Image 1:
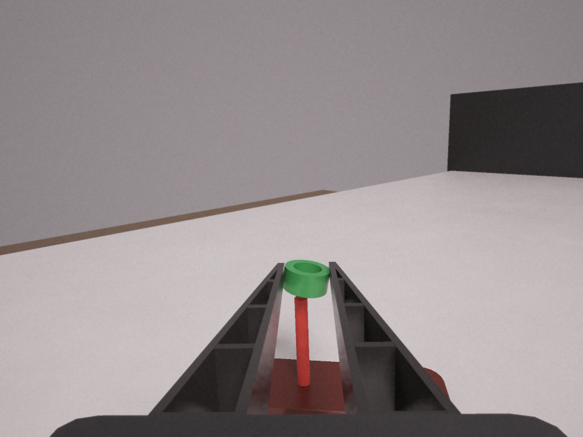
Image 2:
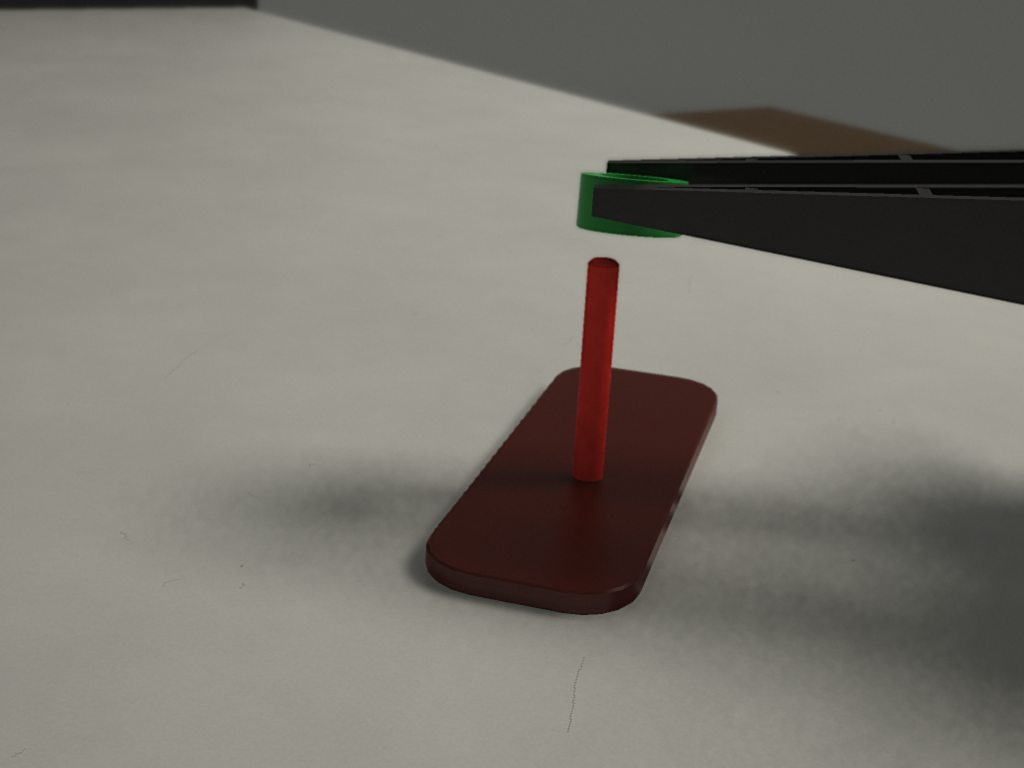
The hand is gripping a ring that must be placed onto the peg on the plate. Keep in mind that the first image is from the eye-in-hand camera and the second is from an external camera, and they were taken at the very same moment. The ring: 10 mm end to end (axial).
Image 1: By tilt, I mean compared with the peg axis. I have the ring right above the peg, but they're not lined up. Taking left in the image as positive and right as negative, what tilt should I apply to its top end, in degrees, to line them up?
9°
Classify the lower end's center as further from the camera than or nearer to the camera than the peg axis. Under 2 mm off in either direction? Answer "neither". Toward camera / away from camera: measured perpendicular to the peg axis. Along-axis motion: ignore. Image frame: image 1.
Nearer
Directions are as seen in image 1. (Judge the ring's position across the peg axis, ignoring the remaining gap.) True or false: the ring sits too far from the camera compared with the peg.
False
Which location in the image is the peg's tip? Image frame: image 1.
(300,296)
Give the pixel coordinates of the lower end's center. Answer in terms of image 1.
(304,288)
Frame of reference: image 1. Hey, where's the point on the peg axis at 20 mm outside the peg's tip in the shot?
(299,255)
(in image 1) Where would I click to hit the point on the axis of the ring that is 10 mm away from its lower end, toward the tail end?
(307,268)
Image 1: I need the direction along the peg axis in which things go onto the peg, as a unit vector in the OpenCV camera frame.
[0.04, 0.98, 0.22]
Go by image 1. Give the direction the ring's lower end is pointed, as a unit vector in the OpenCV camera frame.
[-0.12, 0.97, 0.23]
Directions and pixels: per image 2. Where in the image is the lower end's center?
(628,231)
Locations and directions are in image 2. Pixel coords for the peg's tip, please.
(604,260)
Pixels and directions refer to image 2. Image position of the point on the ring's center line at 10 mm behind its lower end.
(634,178)
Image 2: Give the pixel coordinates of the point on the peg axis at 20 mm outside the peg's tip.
(611,156)
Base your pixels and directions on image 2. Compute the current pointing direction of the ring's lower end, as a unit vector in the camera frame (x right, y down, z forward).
[-0.08, 0.98, 0.20]
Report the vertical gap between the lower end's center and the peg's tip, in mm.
6
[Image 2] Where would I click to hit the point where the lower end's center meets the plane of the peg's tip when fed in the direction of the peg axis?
(626,259)
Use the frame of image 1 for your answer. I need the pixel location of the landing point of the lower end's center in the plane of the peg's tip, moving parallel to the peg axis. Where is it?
(305,300)
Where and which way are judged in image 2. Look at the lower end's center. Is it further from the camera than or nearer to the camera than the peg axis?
Further
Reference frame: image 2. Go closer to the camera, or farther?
Closer.
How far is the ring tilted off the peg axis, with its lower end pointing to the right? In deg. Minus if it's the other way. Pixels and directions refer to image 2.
-1
